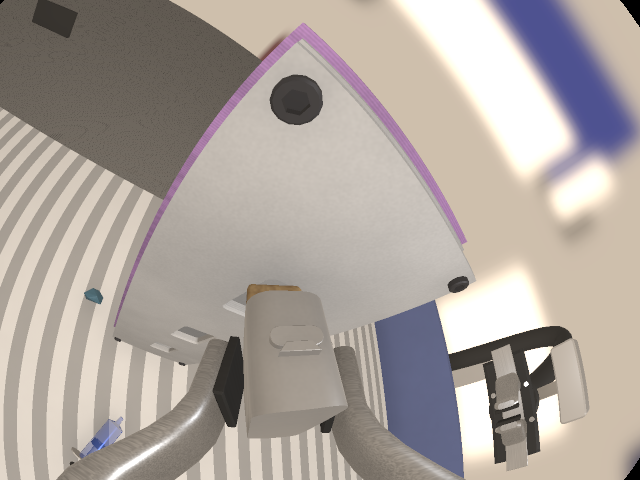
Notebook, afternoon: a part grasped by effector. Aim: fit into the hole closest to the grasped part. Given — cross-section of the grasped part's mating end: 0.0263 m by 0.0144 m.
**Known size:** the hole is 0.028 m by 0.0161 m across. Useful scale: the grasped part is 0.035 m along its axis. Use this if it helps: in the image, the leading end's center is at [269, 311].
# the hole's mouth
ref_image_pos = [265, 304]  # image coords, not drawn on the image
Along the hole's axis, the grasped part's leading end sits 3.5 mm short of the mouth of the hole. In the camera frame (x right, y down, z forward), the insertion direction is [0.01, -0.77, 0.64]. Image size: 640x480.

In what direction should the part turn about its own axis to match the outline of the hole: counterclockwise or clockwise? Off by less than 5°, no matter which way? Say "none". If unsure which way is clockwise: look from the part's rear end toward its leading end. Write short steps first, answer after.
Across its leading end, its midline runs from [246, 310] to [291, 311]
Matched to the hole, that would run from [250, 304] to [286, 317]
So it's rolled about 31° counterclockwise
So: Clockwise

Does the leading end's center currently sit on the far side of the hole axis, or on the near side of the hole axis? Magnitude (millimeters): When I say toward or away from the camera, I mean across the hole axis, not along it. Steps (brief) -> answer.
Leading end at [269, 311], hole at [265, 304]
Gap along the axis ≈ 3.5 mm
Pushed straight in, it lands at [270, 301]
Its miss has a component of 4.0 px to the near side
Scale that way ≈ 1.34 px/mm
Offset = 4.0 / 1.34 = 3.0 mm
So: 3.0 mm to the near side

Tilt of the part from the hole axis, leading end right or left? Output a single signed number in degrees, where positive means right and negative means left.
-9

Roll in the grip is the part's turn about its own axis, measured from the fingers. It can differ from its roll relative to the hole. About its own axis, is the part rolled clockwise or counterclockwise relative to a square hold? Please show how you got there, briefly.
Across its leading end, its midline runs from [246, 310] to [291, 311]
Square in the fingers, that would run from [246, 312] to [291, 309]
So it's rolled about 10° clockwise
So: Clockwise

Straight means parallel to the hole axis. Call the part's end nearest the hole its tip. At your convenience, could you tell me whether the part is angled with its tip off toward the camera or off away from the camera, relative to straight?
Away

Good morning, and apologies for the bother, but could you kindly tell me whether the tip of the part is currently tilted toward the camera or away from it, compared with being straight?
Away

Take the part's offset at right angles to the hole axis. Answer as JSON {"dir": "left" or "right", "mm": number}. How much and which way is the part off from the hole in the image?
{"dir": "right", "mm": 1.3}

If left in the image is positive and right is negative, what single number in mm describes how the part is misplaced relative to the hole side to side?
-1.3 mm
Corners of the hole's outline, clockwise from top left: [223, 306], [272, 279], [314, 300], [260, 321]
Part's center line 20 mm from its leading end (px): [275, 374]
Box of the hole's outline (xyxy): [223, 279, 314, 321]
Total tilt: 14°
